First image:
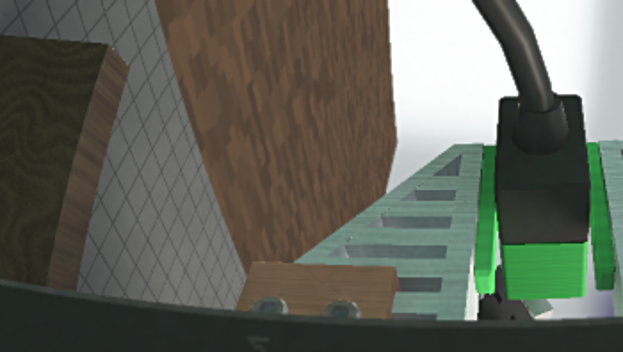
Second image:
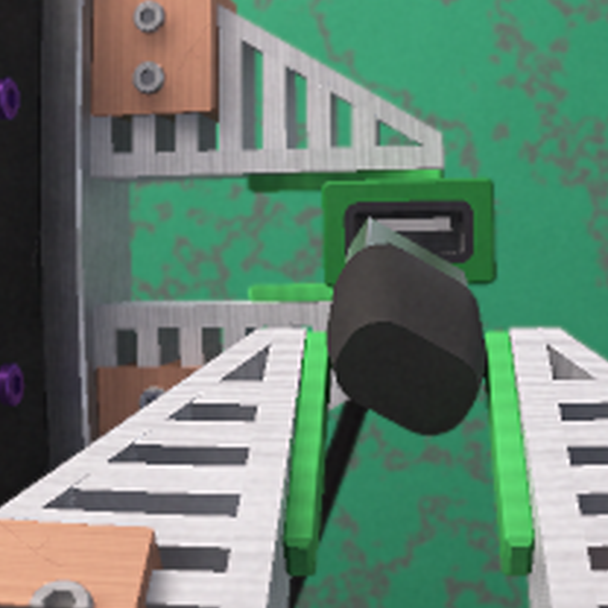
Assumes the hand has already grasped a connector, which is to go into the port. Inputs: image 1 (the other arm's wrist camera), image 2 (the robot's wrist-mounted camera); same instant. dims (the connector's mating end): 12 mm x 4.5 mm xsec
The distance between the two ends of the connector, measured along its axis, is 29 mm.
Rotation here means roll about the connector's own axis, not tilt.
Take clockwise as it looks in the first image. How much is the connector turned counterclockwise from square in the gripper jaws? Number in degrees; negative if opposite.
31
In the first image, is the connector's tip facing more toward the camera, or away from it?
toward
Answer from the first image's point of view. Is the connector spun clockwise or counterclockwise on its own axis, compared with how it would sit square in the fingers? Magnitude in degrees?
counterclockwise, 31°
